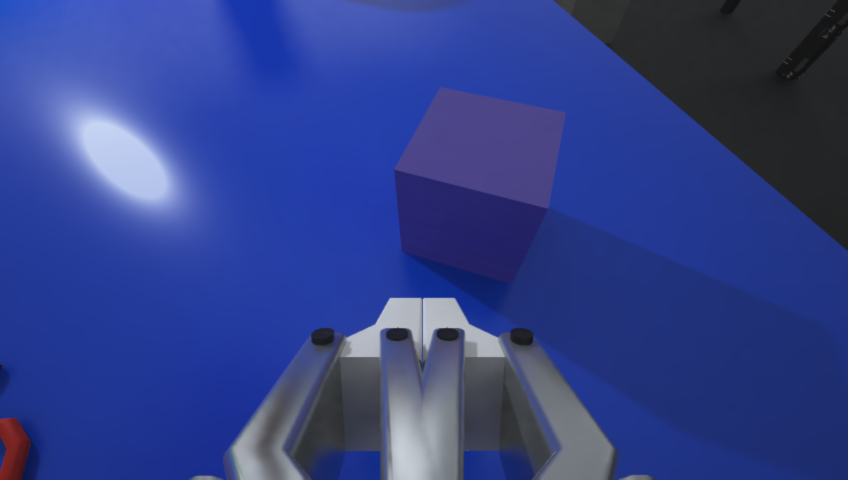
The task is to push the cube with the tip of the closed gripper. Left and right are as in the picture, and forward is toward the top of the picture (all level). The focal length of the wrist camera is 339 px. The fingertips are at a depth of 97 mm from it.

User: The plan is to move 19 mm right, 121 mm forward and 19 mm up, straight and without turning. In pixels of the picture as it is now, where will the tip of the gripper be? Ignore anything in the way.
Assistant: [465, 50]

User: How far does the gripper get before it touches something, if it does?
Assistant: About 34 mm

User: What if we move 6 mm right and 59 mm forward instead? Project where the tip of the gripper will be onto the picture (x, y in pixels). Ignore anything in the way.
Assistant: [437, 182]

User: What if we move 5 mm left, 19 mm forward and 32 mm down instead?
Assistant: [410, 313]

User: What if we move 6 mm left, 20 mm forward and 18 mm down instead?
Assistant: [407, 297]

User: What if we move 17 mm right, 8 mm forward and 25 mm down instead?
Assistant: [468, 335]

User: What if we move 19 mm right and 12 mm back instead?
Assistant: [493, 379]
